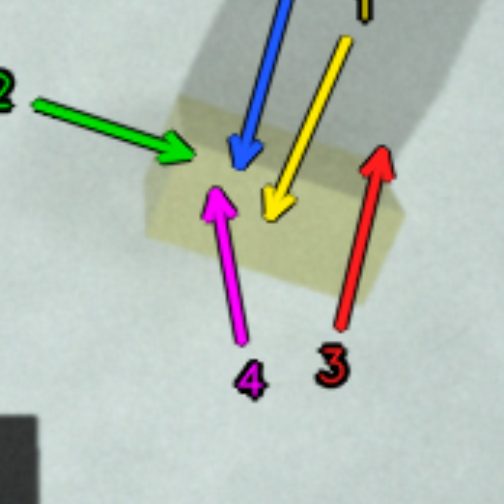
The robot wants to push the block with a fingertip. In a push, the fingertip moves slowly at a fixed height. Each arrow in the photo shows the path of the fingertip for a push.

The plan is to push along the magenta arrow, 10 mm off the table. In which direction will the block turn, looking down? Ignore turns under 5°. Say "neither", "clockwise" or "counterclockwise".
clockwise
